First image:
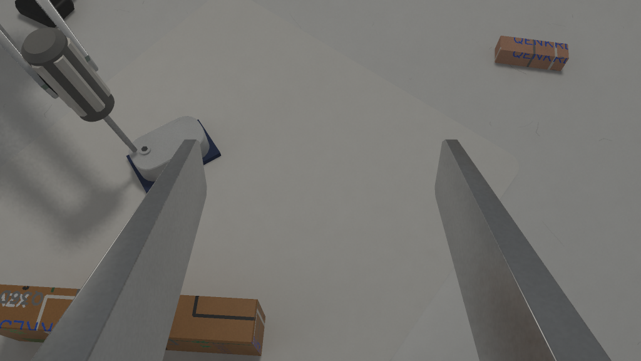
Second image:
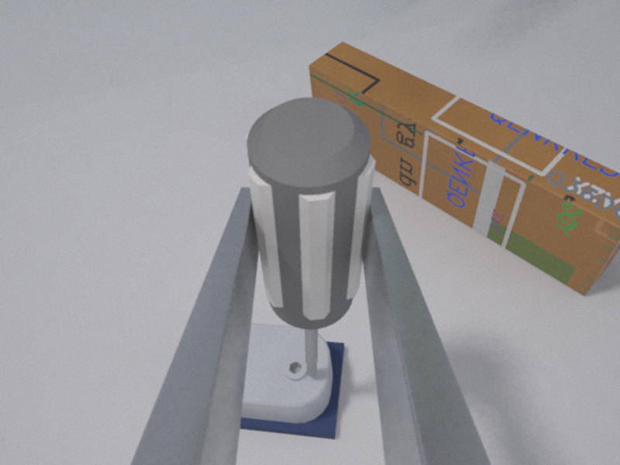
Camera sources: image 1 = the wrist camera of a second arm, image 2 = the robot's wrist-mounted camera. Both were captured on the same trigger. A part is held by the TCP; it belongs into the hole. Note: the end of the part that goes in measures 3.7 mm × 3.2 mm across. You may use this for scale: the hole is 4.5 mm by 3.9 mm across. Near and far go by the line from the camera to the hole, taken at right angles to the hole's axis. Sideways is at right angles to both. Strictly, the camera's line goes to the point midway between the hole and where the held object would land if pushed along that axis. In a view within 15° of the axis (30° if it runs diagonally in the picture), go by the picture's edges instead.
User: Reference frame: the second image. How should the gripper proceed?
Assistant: Swing the part's top 5° left, pivoting on its leading end. Roll it 8° clockwise, as seen from its top. Move the part 4.7 mm left and 3.5 mm farther from the camera. Then push it straight in.
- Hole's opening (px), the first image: (144, 148)
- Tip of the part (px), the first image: (134, 150)
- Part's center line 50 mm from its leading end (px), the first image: (97, 107)
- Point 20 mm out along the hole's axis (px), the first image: (134, 132)
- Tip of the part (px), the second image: (311, 372)
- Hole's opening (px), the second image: (295, 367)
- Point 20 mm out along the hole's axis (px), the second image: (287, 340)
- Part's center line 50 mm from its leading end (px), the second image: (310, 294)
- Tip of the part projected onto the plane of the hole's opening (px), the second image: (312, 373)
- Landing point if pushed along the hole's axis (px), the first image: (135, 151)

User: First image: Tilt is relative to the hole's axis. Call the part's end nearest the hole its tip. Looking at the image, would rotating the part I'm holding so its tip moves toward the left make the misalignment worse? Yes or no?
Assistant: No

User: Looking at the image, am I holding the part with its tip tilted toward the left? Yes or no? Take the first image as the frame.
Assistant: No
